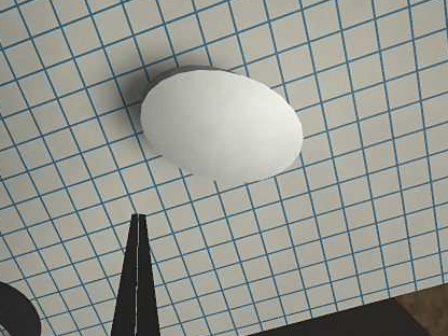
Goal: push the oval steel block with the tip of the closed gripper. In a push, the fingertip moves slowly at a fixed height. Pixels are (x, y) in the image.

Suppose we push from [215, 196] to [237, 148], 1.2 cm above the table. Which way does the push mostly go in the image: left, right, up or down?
up

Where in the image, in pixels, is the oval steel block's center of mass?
[215, 121]

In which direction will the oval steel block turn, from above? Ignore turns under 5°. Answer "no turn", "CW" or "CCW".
CCW
